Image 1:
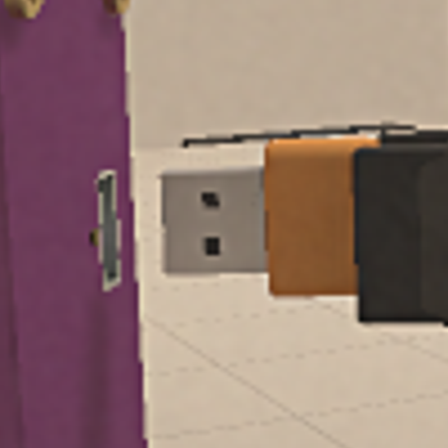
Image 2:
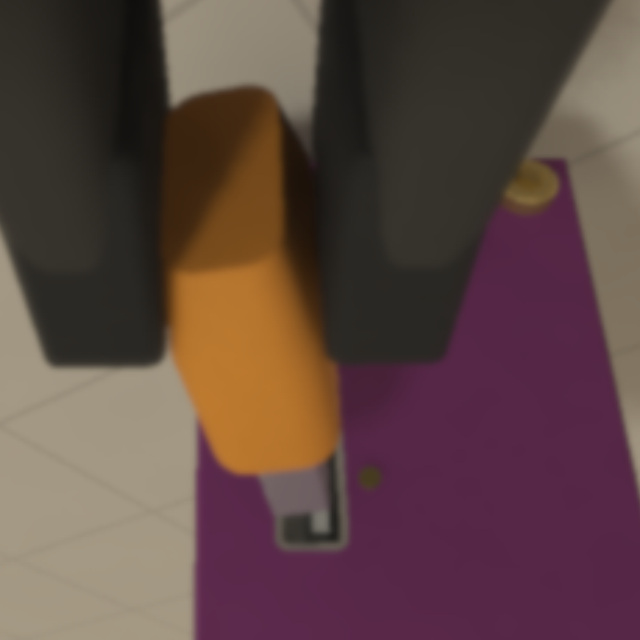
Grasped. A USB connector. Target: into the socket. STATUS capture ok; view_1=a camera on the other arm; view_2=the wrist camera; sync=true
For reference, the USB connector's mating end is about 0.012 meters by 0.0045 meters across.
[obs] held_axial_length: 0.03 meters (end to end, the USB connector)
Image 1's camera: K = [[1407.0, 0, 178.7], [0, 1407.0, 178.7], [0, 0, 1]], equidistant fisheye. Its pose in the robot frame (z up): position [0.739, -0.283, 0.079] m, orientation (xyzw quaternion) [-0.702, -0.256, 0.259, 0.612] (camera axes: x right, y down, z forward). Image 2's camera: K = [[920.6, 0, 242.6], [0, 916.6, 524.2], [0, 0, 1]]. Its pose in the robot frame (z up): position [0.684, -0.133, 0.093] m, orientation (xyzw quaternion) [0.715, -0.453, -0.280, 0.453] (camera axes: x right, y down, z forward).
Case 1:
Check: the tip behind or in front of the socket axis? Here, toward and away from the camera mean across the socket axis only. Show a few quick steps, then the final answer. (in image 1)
Image 1: tip at (164, 222), socket at (108, 229)
Image 2: tip at (299, 449), socket at (309, 479)
Let g be the gap along the axis, d the offset away from image 1's camera, and s the offset downward in image 1
s ≈ -0.9 mm
In image 1 it looks 6.5 mm out along the axis: 0.94 g + 0.34 d = 6.5
In image 2 it looks -1.1 mm across the axis (right is positive): -1.0 d + 0.02 s = -1.1
Solving: g = 6.5 mm, d = 1.1 mm
Answer: behind

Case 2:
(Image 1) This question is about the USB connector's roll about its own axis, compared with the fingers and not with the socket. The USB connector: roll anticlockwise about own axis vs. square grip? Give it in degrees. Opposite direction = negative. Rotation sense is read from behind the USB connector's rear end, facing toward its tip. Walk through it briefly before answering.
Across its tip, its midline runs from (161, 170) to (166, 272)
Square in the fingers, that would run from (161, 170) to (166, 272)
So it's rolled about 0°
Answer: 0

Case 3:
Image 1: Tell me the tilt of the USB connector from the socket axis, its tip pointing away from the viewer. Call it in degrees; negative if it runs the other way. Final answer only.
-11
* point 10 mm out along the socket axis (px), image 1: (190, 229)
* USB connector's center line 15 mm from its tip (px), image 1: (293, 218)
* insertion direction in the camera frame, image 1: [-0.96, 0.01, 0.29]
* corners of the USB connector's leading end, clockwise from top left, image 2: (270, 391), (323, 385), (330, 512), (273, 517)
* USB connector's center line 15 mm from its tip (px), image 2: (267, 338)
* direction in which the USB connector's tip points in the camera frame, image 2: [0.20, 0.43, 0.88]
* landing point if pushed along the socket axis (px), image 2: (295, 486)
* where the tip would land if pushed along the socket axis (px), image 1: (111, 222)
